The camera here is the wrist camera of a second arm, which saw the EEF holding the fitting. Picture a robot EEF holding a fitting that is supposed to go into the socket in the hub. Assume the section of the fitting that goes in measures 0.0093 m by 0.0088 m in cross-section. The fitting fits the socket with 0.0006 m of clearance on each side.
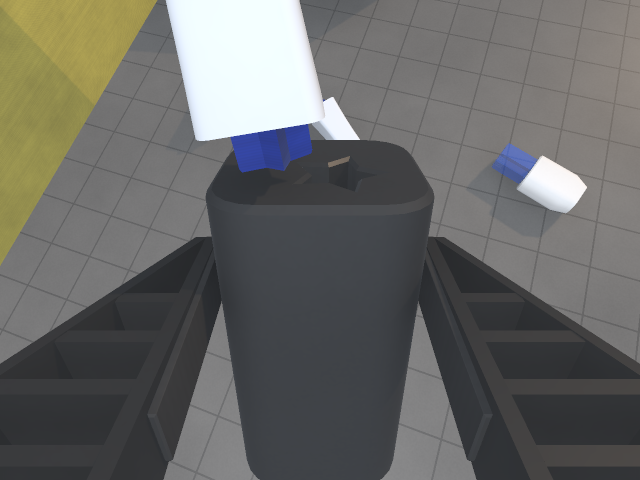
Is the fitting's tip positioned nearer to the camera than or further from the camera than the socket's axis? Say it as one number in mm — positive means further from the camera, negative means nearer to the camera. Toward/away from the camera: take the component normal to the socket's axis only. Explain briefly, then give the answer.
Tip at x=274, y=159, socket at x=337, y=172
Gap along the axis ≈ 2.7 mm
Pushed straight in, it lands at x=275, y=180
Its miss has a component of 7.0 px nearer to the camera
Scale that way ≈ 2.81 px/mm
Offset = 7.0 / 2.81 = 2.5 mm
So: -2.5
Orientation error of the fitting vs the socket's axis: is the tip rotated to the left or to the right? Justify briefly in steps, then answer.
Tip at x=274, y=159
10 mm back along its center line: x=255, y=74
If it were straight, that would be at x=269, y=73
The difference has a component of 14.0 px to the left
At about 8.98 px/mm, that's 14.0 / 8.98 = 1.6 mm
Its back end leans asin(1.6 / 10) = 9° that way, so its tip points to the right
So: right
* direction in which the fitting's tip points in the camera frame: [0.15, 0.84, 0.52]
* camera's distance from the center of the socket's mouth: 5.5 cm
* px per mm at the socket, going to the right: 7.5
